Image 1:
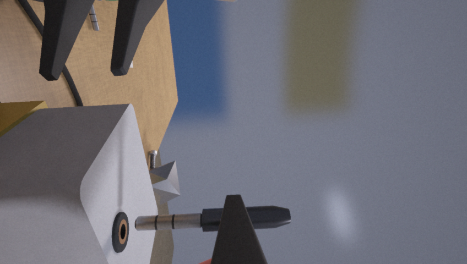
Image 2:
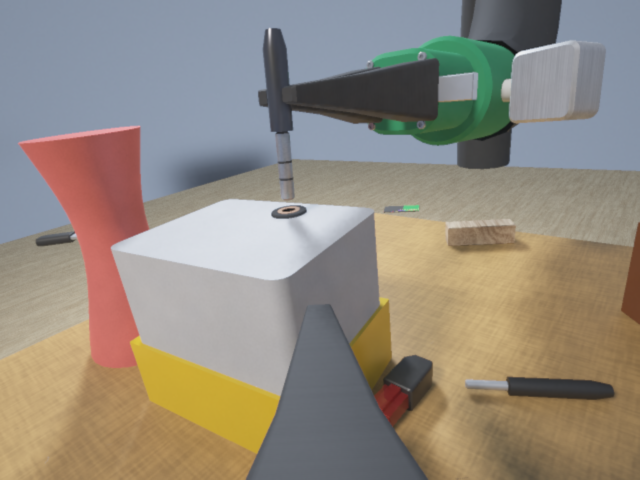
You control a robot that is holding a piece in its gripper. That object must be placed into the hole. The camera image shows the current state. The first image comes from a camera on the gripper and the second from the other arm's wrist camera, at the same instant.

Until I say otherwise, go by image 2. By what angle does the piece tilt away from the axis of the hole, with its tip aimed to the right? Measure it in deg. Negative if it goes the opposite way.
-3

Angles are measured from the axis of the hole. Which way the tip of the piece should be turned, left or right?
It should be turned to the right.

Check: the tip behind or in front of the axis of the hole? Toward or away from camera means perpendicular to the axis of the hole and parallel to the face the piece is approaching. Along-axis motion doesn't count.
in front

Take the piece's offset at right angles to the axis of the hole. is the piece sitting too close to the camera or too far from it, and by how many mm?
too close to the camera, 2.8 mm

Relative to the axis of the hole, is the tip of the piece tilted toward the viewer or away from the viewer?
toward

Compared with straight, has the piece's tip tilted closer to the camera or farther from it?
Closer to the camera.
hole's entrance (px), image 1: (123, 231)
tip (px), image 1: (136, 223)
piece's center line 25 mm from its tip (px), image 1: (192, 220)
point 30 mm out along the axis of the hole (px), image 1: (190, 224)
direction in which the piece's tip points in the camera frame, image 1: [-1.00, 0.04, -0.03]
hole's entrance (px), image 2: (288, 210)
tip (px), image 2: (288, 199)
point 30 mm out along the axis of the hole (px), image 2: (279, 144)
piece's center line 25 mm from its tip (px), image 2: (283, 143)
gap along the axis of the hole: 5.8 mm
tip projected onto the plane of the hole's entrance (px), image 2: (289, 211)
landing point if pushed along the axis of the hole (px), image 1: (123, 224)
